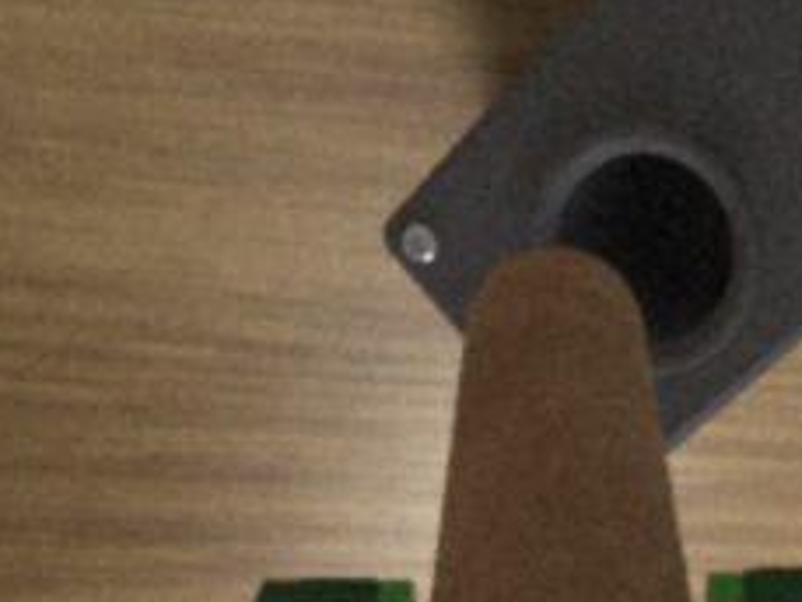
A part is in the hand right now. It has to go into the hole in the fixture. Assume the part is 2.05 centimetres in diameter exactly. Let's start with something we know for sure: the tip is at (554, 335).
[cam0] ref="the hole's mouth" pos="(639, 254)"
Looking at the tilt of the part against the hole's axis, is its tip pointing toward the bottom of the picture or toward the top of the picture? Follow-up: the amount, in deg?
up, 3 deg
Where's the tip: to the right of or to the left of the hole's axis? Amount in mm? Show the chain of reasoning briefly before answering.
Tip at (554, 335), hole at (639, 254)
Gap along the axis ≈ 26.2 mm
Pushed straight in, it lands at (619, 286)
Its miss has a component of 19.0 px to the left
Scale that way ≈ 7.54 px/mm
Offset = 19.0 / 7.54 = 2.5 mm
=> left, 2.5 mm
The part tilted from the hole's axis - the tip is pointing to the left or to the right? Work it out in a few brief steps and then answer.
Tip at (554, 335)
50 mm back along its center line: (558, 499)
If it were straight, that would be at (378, 465)
The difference has a component of 169.0 px to the right
At about 10.39 px/mm, that's 169.0 / 10.39 = 16.3 mm
Its rear end leans asin(16.3 / 50) = 19° that way, so its tip points to the left
=> left
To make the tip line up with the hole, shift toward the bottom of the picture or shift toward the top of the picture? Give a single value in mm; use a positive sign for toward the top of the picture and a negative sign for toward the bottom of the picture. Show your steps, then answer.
Tip at (554, 335), hole at (639, 254)
Gap along the axis ≈ 26.2 mm
Pushed straight in, it lands at (619, 286)
Its miss has a component of 33.2 px toward the bottom of the picture
Scale that way ≈ 8.1 px/mm
Offset = 33.2 / 8.1 = 4.1 mm
=> 4.1
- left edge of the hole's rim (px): (550, 248)
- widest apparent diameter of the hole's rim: 195 px
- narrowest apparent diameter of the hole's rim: 178 px
